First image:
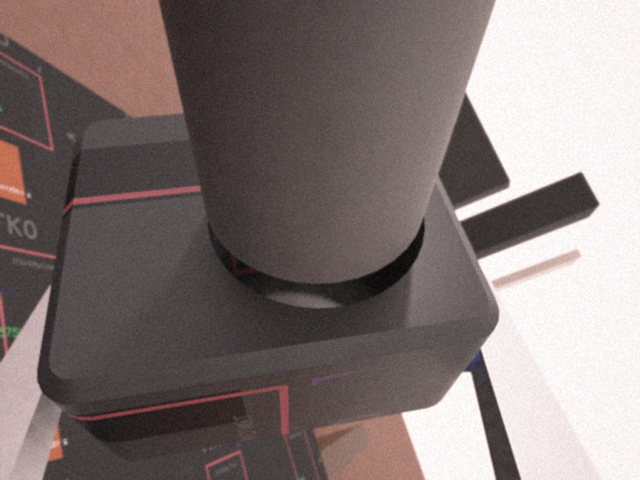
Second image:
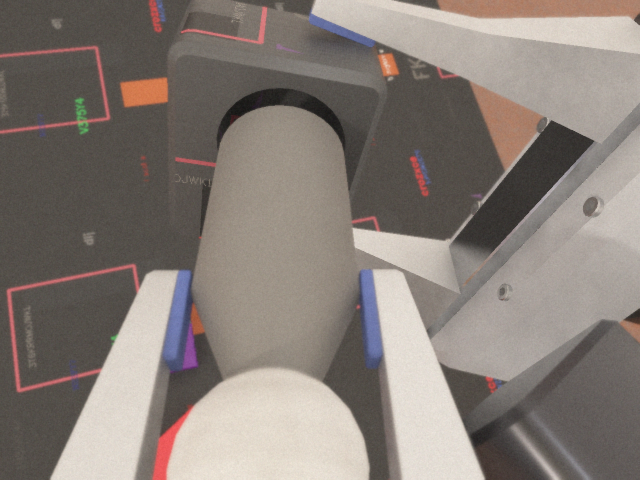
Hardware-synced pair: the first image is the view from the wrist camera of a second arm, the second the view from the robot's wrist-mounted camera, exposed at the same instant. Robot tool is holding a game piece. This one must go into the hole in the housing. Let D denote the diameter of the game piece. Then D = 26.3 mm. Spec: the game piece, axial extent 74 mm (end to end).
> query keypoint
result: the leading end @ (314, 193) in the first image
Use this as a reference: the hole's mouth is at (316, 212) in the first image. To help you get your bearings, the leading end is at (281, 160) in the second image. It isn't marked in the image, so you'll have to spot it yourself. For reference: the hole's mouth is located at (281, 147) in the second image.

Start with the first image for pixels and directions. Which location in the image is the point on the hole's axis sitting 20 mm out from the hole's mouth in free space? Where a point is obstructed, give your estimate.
(325, 76)

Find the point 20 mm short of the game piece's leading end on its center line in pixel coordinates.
(322, 38)

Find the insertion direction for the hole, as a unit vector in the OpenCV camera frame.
[-0.04, 0.60, 0.80]

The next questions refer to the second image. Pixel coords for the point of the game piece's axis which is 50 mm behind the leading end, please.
(273, 376)

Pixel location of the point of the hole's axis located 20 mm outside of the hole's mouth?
(279, 208)

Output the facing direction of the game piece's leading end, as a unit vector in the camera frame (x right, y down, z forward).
[-0.02, -0.71, 0.70]

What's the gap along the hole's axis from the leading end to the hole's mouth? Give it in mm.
4.0 mm

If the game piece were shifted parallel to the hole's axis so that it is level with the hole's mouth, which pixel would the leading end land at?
(282, 149)

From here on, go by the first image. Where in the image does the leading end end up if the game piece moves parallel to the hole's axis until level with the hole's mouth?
(313, 214)

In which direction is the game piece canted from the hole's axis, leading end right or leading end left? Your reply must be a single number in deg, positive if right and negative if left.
0
